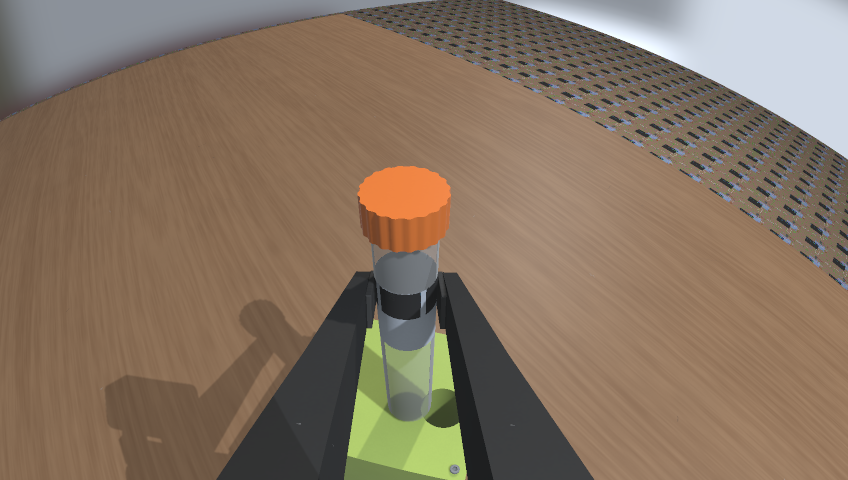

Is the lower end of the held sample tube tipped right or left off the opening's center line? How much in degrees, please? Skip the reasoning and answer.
right, 1 deg
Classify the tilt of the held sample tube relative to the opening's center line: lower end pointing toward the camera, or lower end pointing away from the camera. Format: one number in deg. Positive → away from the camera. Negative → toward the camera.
0
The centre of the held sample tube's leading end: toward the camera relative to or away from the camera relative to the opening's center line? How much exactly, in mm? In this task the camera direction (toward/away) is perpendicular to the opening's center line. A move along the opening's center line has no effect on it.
0.0 mm
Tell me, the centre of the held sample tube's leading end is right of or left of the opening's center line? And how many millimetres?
left, 16.3 mm
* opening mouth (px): (443, 407)
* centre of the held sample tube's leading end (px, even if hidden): (409, 403)
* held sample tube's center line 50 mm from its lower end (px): (407, 344)
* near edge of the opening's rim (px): (441, 427)
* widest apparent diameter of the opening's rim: 45 px
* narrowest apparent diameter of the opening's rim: 39 px
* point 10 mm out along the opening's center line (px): (444, 398)
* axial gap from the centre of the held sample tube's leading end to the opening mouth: 1.7 mm
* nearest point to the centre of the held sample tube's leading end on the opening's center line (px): (443, 406)
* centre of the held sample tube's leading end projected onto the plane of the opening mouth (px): (409, 405)
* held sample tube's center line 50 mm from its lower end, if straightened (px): (410, 345)
